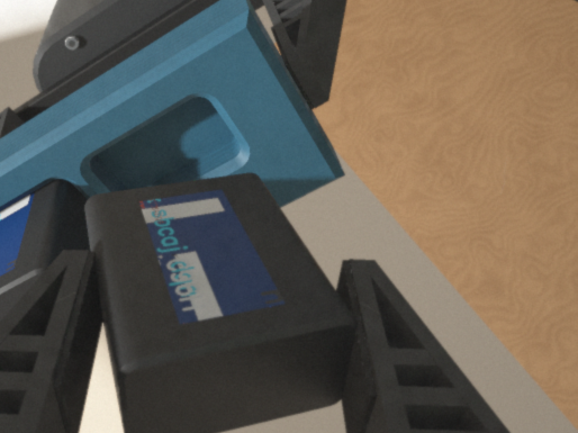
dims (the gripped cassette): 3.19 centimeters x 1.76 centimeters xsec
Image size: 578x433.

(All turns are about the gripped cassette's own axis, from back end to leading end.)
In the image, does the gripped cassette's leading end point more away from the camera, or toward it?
Away
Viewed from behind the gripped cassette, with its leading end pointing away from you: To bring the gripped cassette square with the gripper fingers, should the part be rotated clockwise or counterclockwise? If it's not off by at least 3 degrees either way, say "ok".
ok
